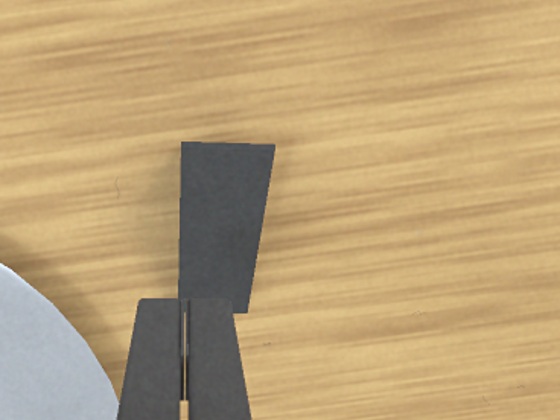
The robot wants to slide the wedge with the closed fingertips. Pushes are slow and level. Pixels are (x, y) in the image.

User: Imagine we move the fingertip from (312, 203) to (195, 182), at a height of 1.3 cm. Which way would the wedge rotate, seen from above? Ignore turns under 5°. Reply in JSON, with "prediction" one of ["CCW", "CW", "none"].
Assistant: {"prediction": "CCW"}
